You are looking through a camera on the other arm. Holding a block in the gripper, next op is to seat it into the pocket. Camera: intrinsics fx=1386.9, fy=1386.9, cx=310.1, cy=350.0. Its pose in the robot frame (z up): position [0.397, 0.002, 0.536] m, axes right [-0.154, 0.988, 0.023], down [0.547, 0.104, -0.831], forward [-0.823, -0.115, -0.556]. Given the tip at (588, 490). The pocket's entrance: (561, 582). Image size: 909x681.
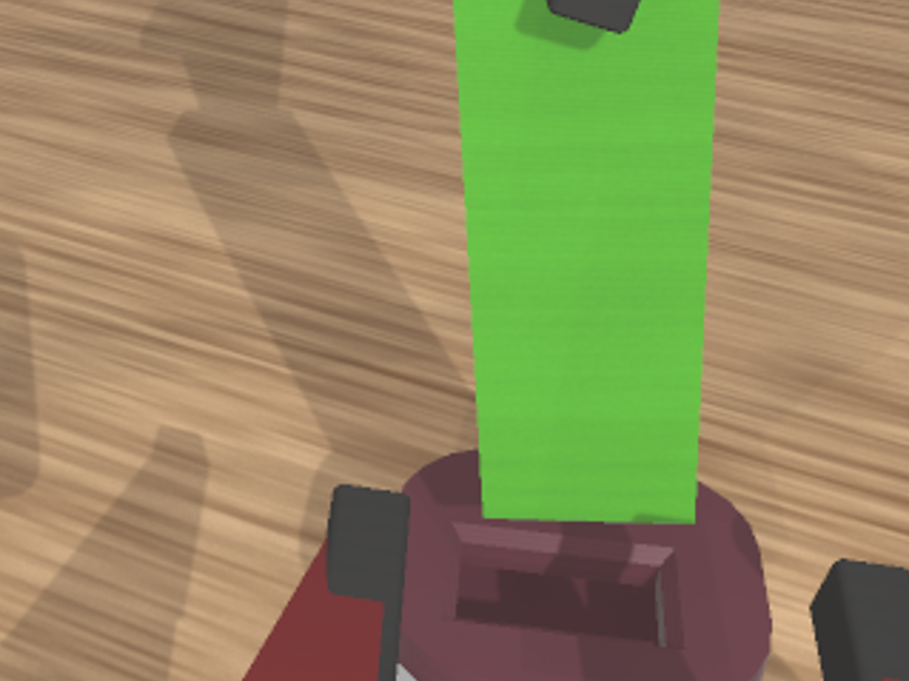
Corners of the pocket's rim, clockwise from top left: (463, 532), (662, 555), (668, 637), (456, 610)
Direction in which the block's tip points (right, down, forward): [0.11, 0.84, 0.53]
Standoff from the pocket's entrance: 13.6 mm
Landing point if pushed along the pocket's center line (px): (575, 563)
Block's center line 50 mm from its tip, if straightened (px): (644, 162)
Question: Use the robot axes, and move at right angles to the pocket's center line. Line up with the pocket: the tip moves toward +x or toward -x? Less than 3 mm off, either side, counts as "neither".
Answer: +x
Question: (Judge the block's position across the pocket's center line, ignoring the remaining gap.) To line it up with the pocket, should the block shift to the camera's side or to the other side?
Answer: the camera's side
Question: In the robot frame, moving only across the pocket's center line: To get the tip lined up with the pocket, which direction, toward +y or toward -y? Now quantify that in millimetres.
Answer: -y, 1.9 mm
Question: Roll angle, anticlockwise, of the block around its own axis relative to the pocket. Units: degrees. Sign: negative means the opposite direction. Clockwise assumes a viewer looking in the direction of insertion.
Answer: -1
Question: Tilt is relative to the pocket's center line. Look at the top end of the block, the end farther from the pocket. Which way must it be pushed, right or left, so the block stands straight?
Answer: Right
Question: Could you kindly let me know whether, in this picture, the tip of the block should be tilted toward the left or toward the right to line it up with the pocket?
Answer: The tip should be tilted toward the left.
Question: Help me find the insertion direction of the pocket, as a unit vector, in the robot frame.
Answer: [0.00, 0.00, -1.00]
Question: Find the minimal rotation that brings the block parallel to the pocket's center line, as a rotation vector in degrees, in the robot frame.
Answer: [-8, 0, 0]
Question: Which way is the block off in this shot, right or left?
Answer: It's off to the right.
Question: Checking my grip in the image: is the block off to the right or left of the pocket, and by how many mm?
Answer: Right, 1.4 mm
